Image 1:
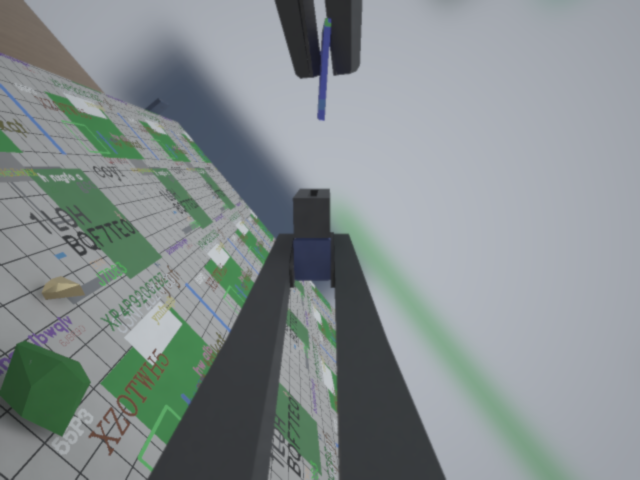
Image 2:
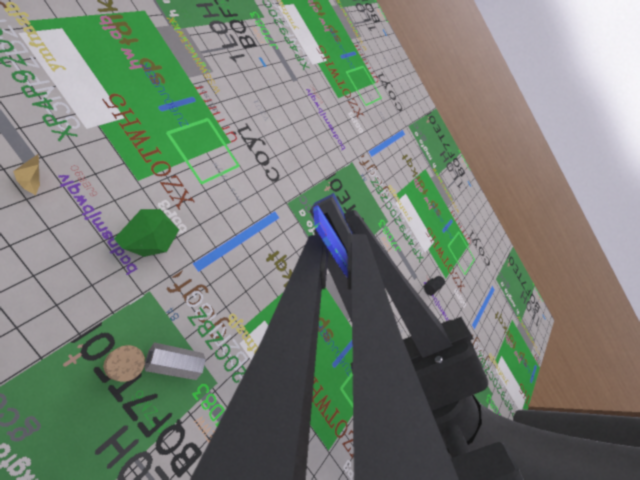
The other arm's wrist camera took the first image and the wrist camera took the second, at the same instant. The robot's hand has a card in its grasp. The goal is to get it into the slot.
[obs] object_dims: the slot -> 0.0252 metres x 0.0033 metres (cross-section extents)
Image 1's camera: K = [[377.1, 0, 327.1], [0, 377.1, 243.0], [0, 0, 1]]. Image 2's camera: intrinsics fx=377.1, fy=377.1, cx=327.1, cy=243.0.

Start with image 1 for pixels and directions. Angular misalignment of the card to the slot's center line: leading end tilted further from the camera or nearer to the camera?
Further
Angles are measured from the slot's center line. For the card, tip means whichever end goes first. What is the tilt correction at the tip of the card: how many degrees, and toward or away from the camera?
6° toward the camera
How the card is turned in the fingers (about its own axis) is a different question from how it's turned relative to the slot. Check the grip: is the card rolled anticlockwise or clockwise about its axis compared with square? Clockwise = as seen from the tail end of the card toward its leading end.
Anticlockwise
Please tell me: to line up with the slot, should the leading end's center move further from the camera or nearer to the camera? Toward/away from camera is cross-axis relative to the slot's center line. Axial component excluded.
Nearer
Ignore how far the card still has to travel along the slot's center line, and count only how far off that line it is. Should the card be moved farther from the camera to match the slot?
No
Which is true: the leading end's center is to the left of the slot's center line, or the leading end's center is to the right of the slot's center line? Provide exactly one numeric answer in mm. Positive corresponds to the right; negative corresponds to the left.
2.9
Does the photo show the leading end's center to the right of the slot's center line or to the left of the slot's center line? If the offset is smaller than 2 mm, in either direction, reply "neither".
Right
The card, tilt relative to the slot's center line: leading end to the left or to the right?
Left
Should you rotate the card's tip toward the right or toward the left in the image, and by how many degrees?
Toward the right, 4°
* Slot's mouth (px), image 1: (313, 192)
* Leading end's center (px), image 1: (320, 119)
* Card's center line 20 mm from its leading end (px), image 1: (323, 62)
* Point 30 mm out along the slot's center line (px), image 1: (312, 109)
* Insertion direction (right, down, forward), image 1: [0.00, 0.97, 0.24]
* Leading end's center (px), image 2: (329, 229)
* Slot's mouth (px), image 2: (335, 235)
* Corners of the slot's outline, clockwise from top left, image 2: (321, 214), (327, 212), (349, 254), (343, 257)
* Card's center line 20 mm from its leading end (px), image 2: (332, 243)
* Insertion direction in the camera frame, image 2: [0.06, -0.25, 0.97]
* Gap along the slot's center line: 27.1 mm
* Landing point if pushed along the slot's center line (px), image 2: (332, 217)
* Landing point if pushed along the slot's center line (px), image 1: (320, 190)
